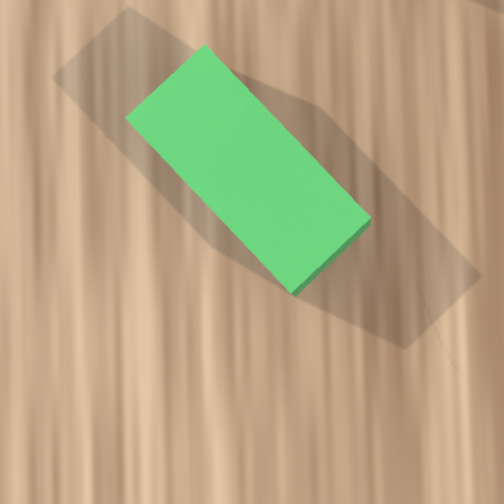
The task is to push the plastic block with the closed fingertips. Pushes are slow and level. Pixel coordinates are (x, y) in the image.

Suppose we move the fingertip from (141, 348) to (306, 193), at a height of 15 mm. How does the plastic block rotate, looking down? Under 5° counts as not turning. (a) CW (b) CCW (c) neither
b
